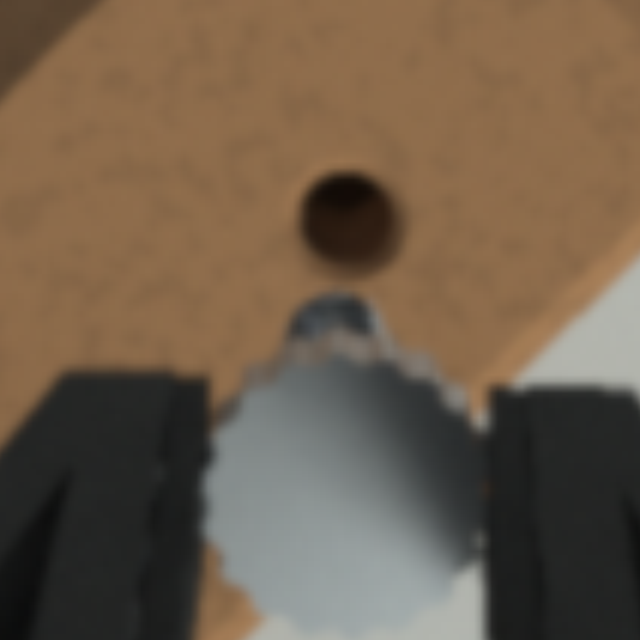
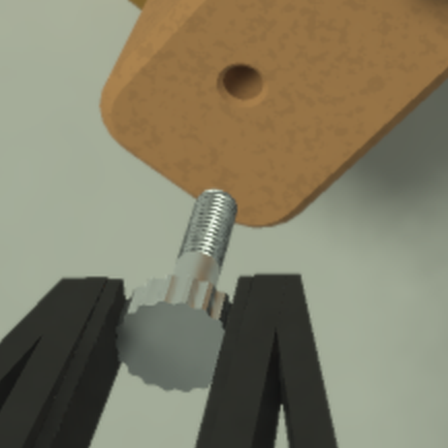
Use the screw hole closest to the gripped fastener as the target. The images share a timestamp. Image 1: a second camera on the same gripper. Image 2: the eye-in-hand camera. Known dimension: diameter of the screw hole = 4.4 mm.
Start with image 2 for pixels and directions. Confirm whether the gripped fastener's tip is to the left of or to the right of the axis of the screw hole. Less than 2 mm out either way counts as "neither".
neither
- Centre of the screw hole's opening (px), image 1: (346, 220)
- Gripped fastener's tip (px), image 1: (335, 339)
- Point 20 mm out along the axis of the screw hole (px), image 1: (353, 343)
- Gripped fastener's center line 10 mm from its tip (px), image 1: (340, 416)
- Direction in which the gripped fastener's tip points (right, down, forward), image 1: [-0.03, -0.10, 0.99]
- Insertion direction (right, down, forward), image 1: [-0.02, -0.11, 0.99]
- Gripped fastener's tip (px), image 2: (216, 205)
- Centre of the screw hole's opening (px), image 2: (242, 85)
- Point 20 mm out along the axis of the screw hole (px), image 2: (210, 192)
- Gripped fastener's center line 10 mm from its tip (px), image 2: (196, 274)
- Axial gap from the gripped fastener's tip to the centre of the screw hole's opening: 21.4 mm
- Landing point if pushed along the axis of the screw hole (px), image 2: (249, 89)
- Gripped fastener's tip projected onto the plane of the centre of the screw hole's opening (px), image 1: (329, 208)
